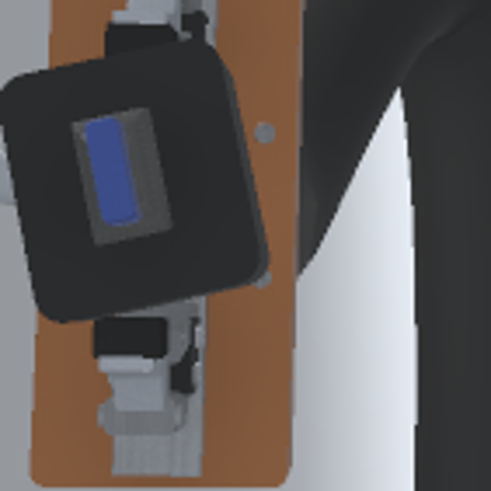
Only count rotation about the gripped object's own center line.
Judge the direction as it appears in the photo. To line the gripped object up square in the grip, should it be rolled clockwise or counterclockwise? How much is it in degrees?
13.3 deg clockwise
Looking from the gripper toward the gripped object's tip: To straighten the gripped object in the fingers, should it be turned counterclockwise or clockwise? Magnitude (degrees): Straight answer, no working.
13.3 deg counterclockwise
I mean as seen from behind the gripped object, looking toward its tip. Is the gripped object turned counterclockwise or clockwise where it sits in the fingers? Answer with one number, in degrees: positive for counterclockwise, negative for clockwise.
-13.3
